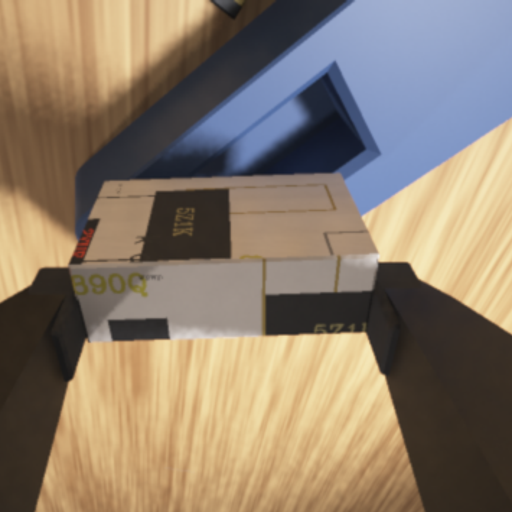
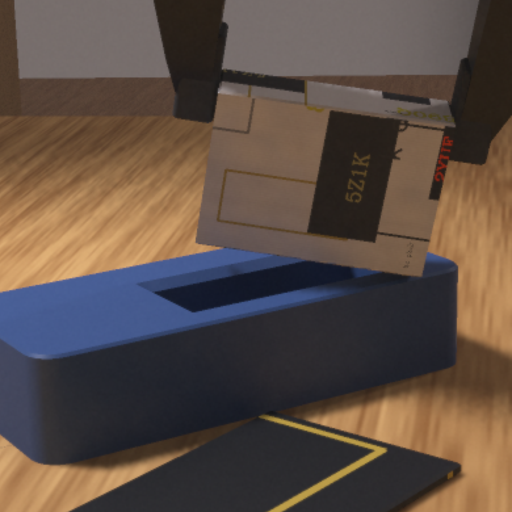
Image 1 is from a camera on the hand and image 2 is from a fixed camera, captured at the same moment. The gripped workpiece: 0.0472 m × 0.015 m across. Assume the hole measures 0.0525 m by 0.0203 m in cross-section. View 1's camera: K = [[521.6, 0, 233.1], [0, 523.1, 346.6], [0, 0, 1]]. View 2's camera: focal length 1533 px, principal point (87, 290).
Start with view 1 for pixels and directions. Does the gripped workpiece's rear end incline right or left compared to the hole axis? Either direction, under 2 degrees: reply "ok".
left
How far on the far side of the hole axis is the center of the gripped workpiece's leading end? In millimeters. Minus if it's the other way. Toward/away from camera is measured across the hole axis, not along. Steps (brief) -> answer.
View 1: leading end at (224, 211), hole at (246, 193)
View 2: leading end at (307, 246), hole at (278, 273)
Let g be the gap along the axis, d the offset away from view 1's camera, and s the offset to the right in view 1
s ≈ -5.9 mm
In view 1 it looks 1.3 mm out along the axis: 0.55 g + 0.84 d + 0.04 s = 1.3
In view 2 it looks 5.7 mm out along the axis: 0.96 g + 0.28 d - 0.09 s = 5.7
Solving: g = 6.0 mm, d = -2.1 mm
So: -2.1
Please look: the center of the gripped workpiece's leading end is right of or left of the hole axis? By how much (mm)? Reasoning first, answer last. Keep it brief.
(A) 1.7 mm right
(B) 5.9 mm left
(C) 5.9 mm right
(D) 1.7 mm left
Leading end at (224, 211), hole at (246, 193)
Gap along the axis ≈ 6.0 mm
Pushed straight in, it lands at (218, 196)
Its miss has a component of 27.2 px left
Scale that way ≈ 4.6 px/mm
Offset = 27.2 / 4.6 = 5.9 mm
So: B
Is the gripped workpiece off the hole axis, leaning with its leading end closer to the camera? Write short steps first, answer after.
If it were straight, the gripped workpiece would be seen about 34° from end-on
It's seen about 24° from end-on
Its rear end leans 34 - 24 = 10° closer to the camera, so its leading end points farther from the camera
So: no
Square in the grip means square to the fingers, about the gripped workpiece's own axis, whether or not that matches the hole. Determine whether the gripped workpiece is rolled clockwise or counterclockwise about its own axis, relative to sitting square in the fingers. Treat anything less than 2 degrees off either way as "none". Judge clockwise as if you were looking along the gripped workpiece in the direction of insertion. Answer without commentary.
none
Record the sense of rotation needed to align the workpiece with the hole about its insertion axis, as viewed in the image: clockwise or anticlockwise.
anticlockwise
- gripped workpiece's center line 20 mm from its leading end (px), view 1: (224, 259)
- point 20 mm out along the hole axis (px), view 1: (269, 247)
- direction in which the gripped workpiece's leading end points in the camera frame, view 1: [-0.02, -0.63, 0.78]
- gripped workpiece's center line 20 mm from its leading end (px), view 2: (324, 159)
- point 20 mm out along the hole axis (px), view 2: (276, 182)
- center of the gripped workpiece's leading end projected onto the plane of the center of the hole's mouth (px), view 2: (307, 273)
